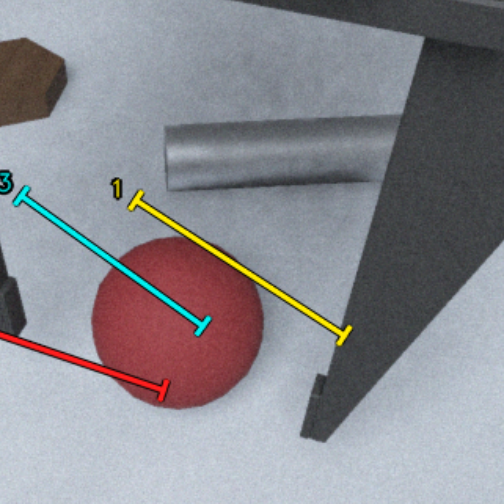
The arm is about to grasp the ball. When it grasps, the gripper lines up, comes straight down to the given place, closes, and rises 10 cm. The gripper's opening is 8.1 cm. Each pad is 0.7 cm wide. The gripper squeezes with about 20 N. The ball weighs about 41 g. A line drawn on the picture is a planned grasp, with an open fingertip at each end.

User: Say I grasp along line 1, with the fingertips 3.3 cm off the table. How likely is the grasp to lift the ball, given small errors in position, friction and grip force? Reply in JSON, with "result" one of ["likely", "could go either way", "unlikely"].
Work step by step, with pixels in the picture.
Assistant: Open fingertips: (135, 200) and (344, 335)
Way in: clear.
The fingers overlap it by 0.8 cm from their tips.
They only catch its edge, so the first finger pushes it aside.
Answer: {"result": "unlikely"}
